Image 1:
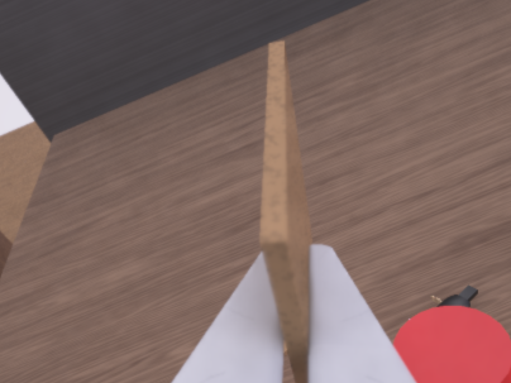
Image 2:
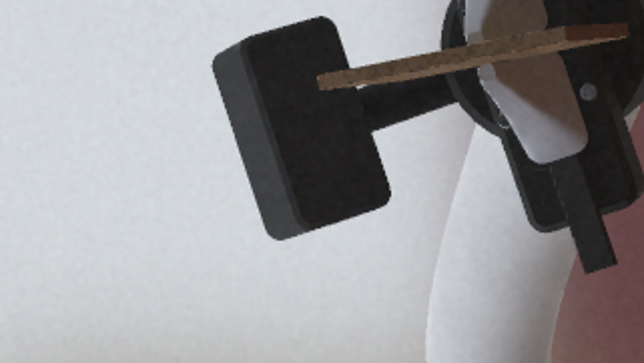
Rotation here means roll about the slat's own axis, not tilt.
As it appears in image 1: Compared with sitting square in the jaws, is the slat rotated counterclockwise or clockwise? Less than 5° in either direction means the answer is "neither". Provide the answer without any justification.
counterclockwise
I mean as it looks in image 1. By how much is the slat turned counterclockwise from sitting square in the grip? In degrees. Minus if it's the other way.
+8
